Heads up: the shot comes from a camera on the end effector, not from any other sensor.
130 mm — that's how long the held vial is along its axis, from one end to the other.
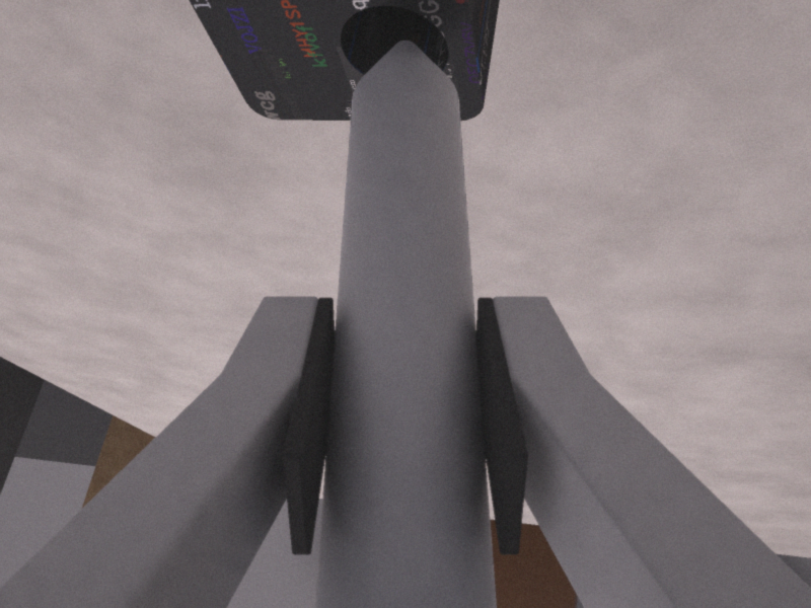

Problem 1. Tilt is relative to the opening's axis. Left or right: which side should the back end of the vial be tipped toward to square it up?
Left
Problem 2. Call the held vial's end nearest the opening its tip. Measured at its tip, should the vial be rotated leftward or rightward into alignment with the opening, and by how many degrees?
Rightward, 7°
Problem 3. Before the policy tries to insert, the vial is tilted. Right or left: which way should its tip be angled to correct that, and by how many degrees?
Right, 7 degrees
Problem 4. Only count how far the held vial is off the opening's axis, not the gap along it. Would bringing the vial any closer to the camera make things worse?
Yes
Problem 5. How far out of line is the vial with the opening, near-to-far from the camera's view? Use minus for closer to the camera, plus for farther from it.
-2.6 mm
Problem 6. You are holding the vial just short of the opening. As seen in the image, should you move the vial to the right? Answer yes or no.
No
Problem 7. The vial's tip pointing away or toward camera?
away
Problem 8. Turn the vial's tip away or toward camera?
toward
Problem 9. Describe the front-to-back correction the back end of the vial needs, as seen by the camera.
Leaning away from the camera
